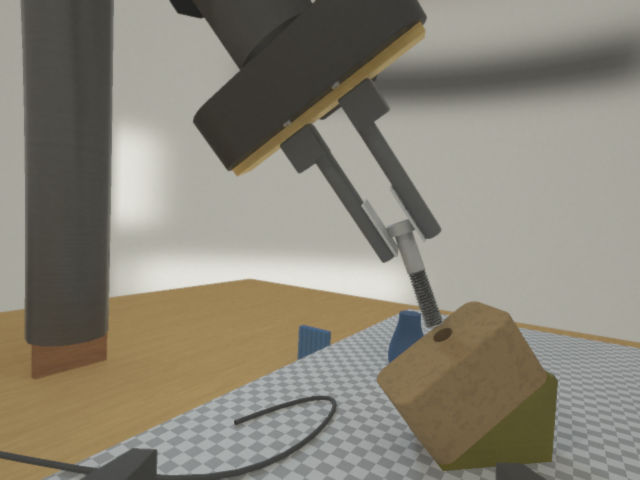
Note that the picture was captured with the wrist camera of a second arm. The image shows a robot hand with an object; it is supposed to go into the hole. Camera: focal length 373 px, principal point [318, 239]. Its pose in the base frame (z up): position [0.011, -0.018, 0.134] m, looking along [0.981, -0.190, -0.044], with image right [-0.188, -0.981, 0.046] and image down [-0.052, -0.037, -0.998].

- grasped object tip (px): [434, 324]
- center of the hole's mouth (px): [442, 334]
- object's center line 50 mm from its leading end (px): [408, 250]
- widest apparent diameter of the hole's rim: 21 px
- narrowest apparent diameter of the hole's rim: 11 px
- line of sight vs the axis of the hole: 59.8 degrees
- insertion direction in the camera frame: [0.57, 0.81, 0.15]
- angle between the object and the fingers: 19.9 degrees
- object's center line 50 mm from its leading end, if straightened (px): [392, 261]
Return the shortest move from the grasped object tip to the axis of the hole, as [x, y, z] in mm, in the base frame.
[-0.4, -0.6, 0.4]
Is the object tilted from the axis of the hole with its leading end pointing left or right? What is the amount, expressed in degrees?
left, 14.9 degrees
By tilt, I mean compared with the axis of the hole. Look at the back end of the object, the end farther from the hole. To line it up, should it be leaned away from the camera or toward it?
Toward it
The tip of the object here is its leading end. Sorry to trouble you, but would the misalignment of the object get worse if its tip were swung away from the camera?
No
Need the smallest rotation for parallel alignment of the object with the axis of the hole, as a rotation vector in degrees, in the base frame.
[-18, -7, 5]
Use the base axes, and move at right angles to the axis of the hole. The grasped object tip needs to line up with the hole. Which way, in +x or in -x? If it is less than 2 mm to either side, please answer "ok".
ok
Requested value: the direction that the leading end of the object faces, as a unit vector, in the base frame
[-0.15, -0.34, -0.93]
